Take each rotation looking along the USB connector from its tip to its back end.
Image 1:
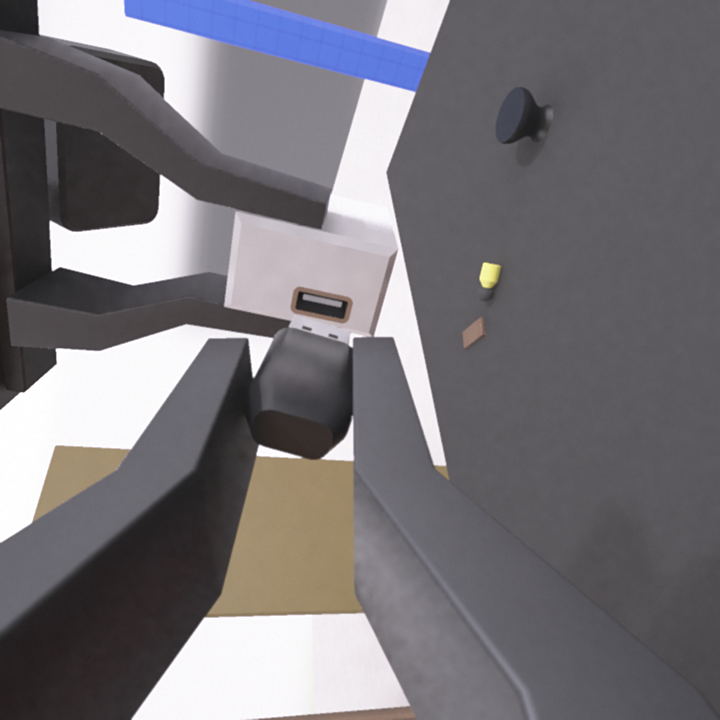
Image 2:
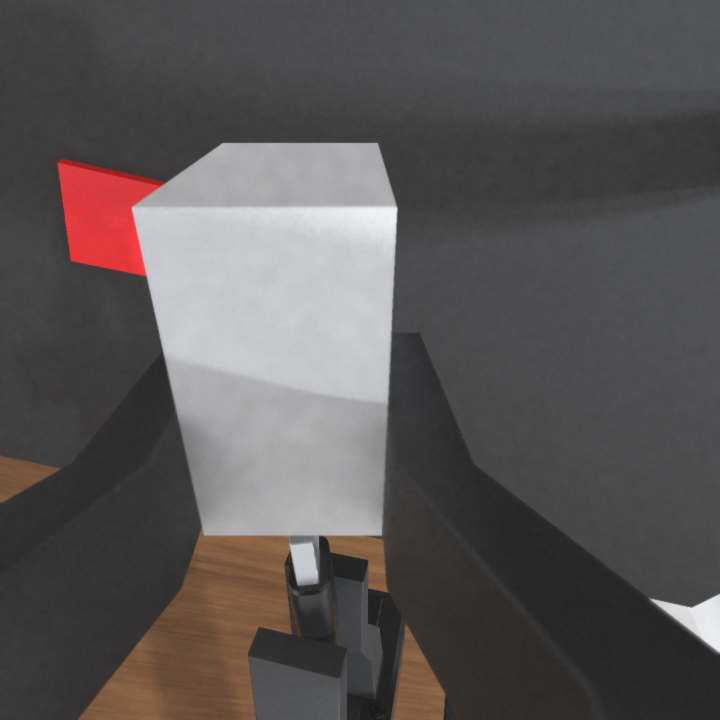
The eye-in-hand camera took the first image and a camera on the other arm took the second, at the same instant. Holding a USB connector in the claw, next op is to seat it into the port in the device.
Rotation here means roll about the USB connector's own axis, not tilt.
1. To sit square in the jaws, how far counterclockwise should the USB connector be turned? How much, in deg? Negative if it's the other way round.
-17
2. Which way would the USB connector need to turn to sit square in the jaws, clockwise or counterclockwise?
Clockwise
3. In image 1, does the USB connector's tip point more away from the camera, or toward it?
Away
